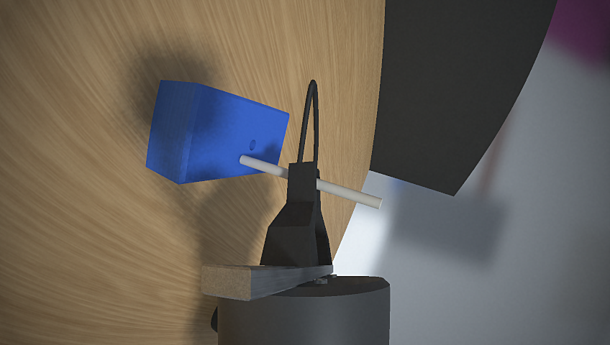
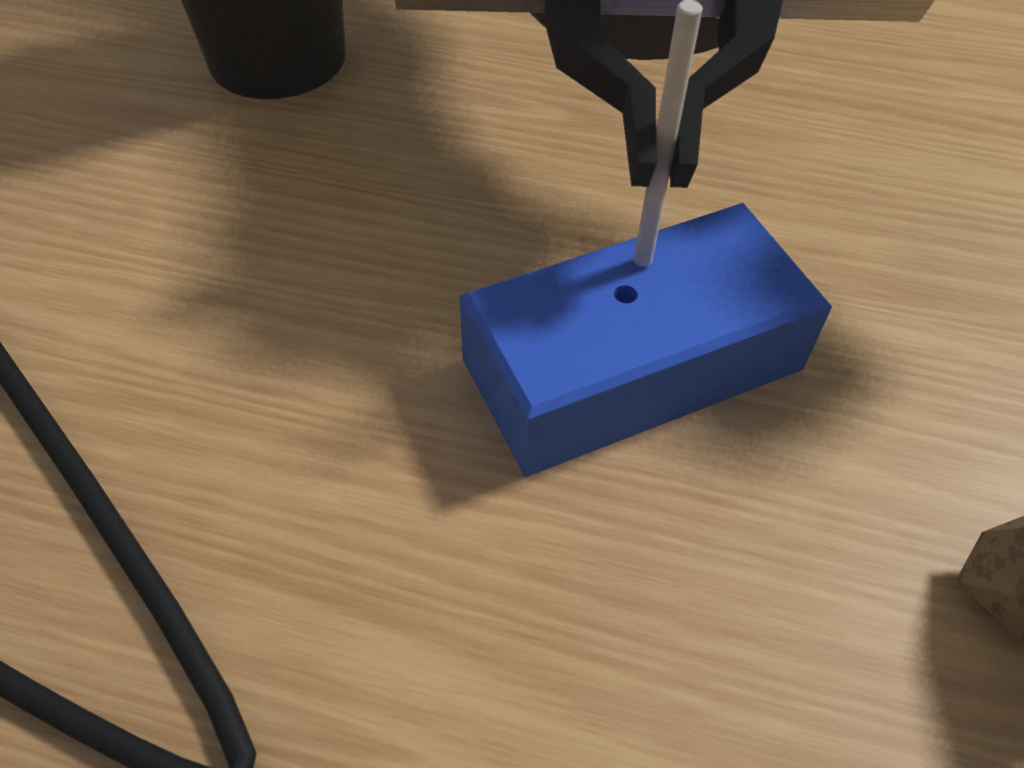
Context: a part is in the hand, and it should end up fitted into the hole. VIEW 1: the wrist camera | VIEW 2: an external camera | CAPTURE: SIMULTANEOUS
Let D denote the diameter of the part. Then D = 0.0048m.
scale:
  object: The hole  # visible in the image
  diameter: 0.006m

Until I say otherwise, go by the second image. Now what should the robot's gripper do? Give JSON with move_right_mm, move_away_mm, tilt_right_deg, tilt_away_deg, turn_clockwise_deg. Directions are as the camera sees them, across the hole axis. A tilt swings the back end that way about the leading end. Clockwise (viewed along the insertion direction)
{"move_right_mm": -2.7, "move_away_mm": -11.2, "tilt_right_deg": 0, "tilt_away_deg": 0, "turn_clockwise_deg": 0}
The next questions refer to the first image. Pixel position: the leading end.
(241, 159)
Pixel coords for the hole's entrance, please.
(252, 145)
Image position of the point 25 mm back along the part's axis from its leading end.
(284, 173)
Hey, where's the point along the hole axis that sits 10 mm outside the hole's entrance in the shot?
(268, 149)
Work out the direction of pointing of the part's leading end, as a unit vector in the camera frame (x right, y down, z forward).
[-0.90, -0.28, 0.33]
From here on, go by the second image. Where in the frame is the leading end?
(642, 260)
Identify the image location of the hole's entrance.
(625, 294)
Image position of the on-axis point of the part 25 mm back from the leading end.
(656, 186)
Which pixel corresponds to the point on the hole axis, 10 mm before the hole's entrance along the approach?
(630, 266)
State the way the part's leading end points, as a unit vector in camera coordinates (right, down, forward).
[-0.01, 0.59, 0.81]
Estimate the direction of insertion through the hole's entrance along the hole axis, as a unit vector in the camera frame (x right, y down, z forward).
[-0.01, 0.59, 0.81]
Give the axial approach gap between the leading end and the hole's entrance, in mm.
1.1
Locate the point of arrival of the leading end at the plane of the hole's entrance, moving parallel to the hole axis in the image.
(642, 263)
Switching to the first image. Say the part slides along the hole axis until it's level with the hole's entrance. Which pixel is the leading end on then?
(240, 158)
